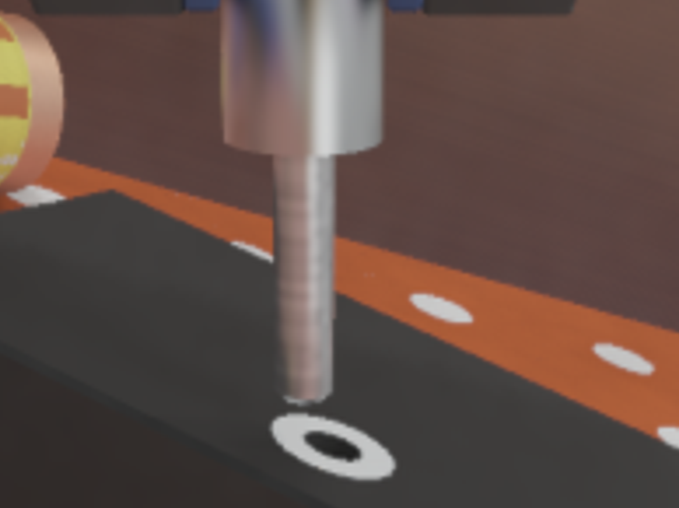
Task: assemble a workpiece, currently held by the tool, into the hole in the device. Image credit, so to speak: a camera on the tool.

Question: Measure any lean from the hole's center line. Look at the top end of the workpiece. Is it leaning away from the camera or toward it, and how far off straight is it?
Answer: Toward the camera, 3 degrees
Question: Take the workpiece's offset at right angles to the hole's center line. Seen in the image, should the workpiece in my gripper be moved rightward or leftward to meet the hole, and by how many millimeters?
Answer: Rightward, 3.1 mm
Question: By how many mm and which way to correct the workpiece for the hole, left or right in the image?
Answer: 3.1 mm right
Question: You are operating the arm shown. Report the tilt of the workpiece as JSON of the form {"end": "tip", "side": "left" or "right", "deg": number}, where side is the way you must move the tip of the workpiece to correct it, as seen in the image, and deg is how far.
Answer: {"end": "tip", "side": "left", "deg": 18}
